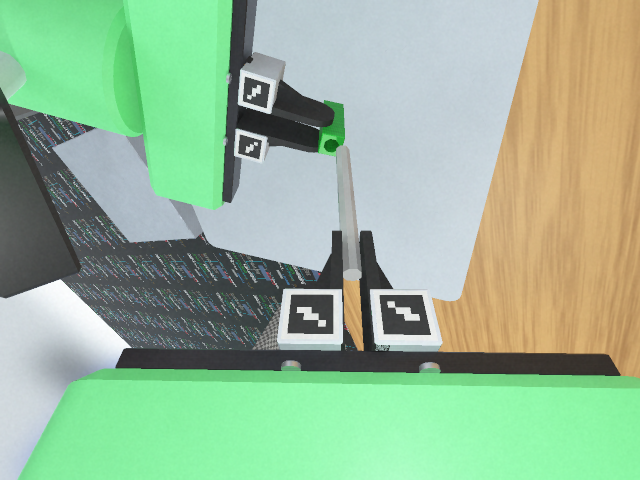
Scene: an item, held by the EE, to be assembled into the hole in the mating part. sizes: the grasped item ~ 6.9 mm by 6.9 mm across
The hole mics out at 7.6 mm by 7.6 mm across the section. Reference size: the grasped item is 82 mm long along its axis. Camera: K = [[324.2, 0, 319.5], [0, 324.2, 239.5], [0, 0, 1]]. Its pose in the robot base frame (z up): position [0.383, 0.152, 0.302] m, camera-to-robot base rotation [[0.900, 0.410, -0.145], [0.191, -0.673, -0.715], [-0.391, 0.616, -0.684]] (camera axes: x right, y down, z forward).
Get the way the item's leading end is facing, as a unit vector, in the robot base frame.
[-0.39, 0.00, -0.92]
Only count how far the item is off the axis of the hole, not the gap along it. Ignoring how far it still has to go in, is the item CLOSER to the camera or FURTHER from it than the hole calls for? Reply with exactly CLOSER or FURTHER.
FURTHER
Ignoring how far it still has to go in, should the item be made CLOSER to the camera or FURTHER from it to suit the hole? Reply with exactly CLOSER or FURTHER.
CLOSER
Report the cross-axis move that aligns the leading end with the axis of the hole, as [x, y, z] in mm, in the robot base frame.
[-6.0, 1.8, 2.4]
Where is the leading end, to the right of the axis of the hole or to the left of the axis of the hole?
right
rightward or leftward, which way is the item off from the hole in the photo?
rightward
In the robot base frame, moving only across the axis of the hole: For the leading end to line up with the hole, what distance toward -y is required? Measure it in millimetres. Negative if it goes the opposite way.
-1.8
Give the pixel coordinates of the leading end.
(342, 151)
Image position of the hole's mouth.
(331, 145)
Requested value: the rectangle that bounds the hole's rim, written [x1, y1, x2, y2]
[323, 139, 338, 152]
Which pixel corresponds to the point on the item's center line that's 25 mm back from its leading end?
(344, 179)
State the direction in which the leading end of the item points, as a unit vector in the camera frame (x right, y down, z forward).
[0.01, -0.73, 0.69]
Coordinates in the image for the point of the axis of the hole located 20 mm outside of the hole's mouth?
(331, 167)
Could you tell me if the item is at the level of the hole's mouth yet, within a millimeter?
yes
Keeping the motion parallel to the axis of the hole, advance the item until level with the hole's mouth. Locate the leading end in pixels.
(342, 151)
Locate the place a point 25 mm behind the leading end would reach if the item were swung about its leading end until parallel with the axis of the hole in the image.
(343, 179)
